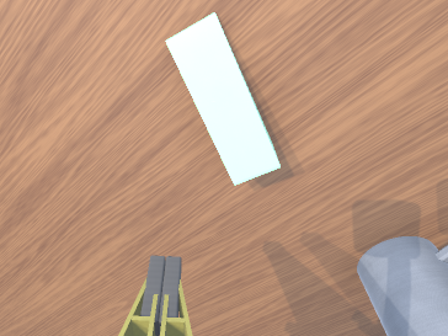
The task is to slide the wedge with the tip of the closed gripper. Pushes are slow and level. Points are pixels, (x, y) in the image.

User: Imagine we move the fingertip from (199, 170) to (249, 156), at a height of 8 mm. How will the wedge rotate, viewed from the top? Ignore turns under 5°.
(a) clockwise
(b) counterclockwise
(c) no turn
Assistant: b

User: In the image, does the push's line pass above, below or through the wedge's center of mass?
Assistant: Below it

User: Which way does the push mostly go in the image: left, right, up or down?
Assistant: right
